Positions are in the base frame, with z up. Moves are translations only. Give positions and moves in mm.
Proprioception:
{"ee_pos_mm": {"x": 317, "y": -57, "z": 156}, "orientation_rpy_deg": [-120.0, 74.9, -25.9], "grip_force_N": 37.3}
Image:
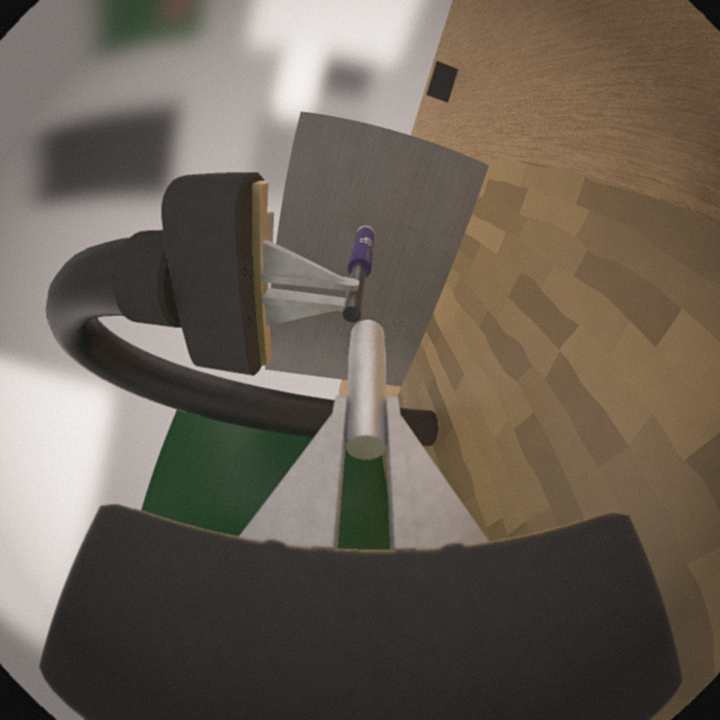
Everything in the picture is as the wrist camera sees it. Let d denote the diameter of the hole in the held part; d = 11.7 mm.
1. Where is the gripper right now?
{"x": 317, "y": -57, "z": 156}
